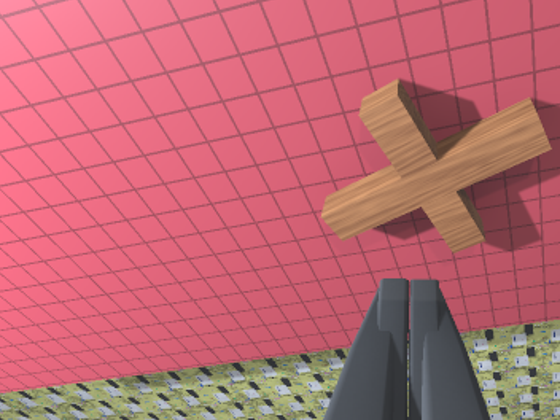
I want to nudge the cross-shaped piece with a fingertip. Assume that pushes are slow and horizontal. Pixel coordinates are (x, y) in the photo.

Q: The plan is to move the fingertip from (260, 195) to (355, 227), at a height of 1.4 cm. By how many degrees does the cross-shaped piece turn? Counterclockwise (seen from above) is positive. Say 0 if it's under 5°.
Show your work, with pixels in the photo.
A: In the photo, it goes mostly right.
The center of mass is at (428, 174).
The push's line passes below the center of mass.
Pushing right, below the center of mass, turns it counterclockwise.
Answer: 16
